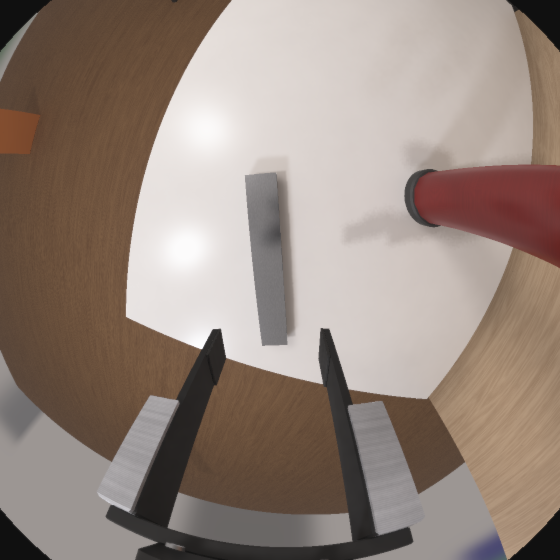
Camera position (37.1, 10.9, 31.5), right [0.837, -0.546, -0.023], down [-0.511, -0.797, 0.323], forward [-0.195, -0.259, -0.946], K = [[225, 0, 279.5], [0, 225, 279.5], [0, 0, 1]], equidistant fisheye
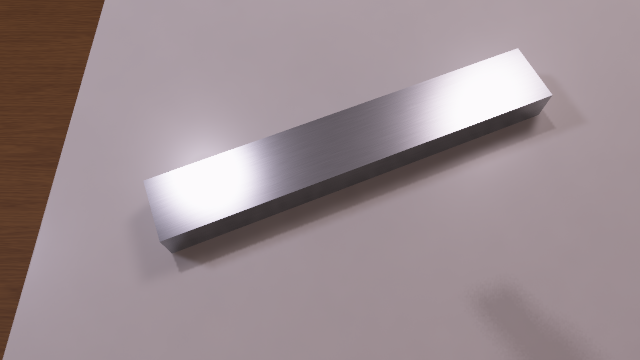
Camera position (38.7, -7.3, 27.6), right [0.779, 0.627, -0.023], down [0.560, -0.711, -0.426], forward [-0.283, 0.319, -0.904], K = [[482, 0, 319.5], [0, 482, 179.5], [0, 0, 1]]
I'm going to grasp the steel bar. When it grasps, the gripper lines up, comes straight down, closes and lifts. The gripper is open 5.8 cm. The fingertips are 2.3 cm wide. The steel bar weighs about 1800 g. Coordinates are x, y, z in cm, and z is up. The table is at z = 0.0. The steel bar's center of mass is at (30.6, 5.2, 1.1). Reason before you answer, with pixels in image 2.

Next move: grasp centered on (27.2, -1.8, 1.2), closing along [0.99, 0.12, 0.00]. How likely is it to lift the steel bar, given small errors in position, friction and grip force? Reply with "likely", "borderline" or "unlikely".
Open fingertips: (200, 172) and (278, 218)
Their height above the table: 1.2 cm
Way in: a finger hits the steel bar at (195, 162).
Answer: unlikely
